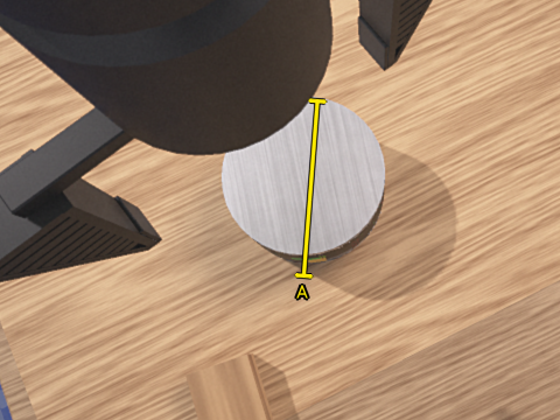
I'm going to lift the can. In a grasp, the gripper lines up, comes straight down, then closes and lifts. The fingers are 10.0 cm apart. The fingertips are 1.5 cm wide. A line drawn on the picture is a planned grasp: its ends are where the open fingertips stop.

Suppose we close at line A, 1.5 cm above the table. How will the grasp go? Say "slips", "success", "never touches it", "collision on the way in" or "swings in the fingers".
success
